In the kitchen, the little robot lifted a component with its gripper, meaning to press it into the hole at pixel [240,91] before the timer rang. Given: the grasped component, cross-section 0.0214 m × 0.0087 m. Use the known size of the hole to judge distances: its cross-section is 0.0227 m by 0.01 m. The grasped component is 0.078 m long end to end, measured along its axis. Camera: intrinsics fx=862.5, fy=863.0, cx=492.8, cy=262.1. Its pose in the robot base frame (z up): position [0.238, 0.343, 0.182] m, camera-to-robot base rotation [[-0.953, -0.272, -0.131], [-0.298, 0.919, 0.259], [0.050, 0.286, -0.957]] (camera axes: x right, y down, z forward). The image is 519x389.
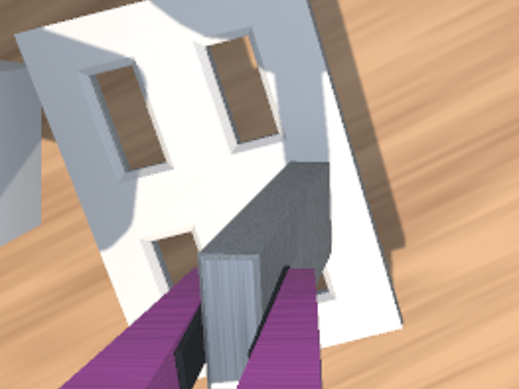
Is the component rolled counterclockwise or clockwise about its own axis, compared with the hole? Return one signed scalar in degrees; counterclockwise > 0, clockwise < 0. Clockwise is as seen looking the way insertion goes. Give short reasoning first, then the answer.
Across its tip, its midline runs from (296, 206) to (327, 206)
Matched to the hole, that would run from (297, 210) to (327, 202)
So it's rolled about 15° clockwise
Final answer: -15

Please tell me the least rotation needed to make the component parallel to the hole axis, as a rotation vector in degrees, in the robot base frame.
[0, 0, 0]

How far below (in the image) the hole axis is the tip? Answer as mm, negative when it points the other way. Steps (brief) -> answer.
Tip at (312, 206), hole at (240, 91)
Gap along the axis ≈ 1.1 mm
Pushed straight in, it lands at (312, 205)
Its miss has a component of 114.7 px down in the image
Scale that way ≈ 4.35 px/mm
Offset = 114.7 / 4.35 = 26.4 mm
Final answer: 26.4

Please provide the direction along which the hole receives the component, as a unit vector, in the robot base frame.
[0.00, 0.00, -1.00]

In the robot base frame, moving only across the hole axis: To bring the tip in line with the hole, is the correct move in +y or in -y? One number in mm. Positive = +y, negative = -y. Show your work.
Move right ≈ -14.5 mm, along [-0.95, -0.30, 0.00]
Move down in the image ≈ -26.4 mm, along [-0.30, 0.95, 0.00]
y: -14.5 × -0.3 + -26.4 × 0.95 = -20.7 mm
Final answer: -20.7

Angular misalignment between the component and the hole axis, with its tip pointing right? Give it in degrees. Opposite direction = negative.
0

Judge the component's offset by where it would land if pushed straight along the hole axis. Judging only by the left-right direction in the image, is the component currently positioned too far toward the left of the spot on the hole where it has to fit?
No

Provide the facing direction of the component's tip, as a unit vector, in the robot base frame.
[0.00, 0.00, -1.00]

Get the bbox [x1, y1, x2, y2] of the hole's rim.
[202, 35, 277, 145]

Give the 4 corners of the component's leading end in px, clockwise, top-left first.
(294, 164), (326, 164), (329, 248), (298, 247)

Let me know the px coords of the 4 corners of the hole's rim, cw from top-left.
(202, 46), (246, 35), (277, 135), (235, 145)

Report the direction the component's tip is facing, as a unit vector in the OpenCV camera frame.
[-0.05, -0.29, 0.96]
